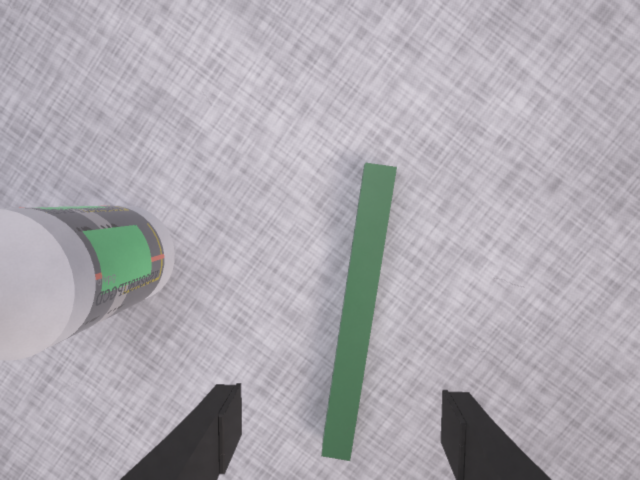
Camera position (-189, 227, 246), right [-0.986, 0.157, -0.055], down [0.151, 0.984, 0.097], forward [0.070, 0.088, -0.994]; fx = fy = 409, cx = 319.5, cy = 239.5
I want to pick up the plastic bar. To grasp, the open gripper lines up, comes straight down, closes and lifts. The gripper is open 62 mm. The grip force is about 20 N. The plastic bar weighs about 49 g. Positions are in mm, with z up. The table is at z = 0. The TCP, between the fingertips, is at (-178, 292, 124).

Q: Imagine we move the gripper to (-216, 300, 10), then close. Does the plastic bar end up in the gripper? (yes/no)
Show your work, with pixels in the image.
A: Open fingertips: (354, 314) and (461, 317)
Their height above the table: 10 mm
Way in: a finger hits the plastic bar at (352, 332).
Answer: no
